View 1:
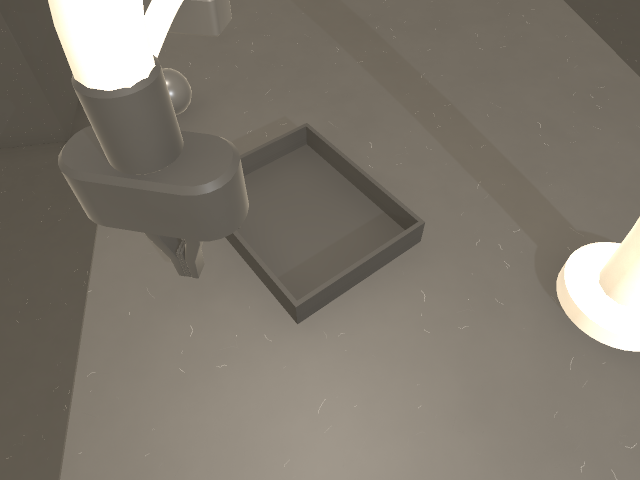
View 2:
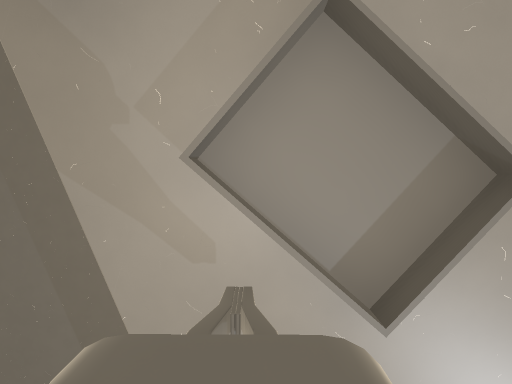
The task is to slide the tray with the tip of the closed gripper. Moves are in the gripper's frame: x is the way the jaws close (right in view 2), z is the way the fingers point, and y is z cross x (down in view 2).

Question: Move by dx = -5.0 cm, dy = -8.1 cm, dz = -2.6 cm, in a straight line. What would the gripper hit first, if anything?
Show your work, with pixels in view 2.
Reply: Path of the gripper's tip: (239, 297) to (136, 168)
Height above the table: 1.9 cm to 4.6 cm
Nothing is in the way.
Answer: Nothing

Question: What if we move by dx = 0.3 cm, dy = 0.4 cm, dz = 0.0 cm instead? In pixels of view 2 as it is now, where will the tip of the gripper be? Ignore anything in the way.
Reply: (244, 304)
